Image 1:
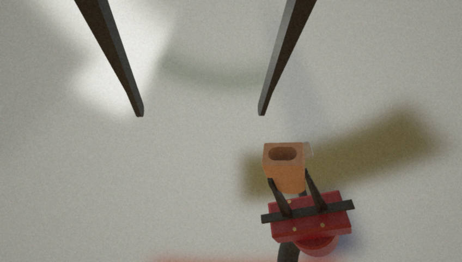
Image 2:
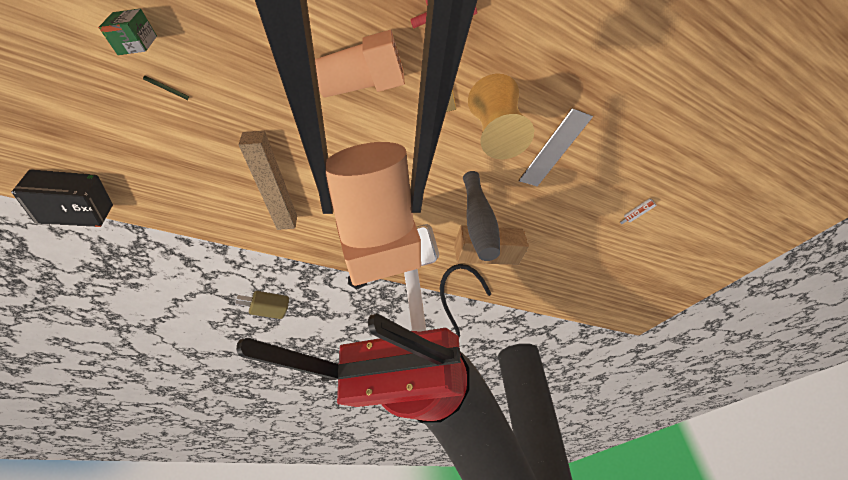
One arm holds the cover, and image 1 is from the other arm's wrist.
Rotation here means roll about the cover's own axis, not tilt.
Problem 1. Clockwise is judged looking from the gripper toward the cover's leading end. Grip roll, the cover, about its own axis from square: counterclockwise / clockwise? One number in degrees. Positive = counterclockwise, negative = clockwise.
12
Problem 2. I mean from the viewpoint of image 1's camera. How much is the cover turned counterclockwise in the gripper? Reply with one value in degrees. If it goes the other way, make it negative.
-12
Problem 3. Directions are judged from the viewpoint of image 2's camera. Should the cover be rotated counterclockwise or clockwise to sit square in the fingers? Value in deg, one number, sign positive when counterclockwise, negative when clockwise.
-12
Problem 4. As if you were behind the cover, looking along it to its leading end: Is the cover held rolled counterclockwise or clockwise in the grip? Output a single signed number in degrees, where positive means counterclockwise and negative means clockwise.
12
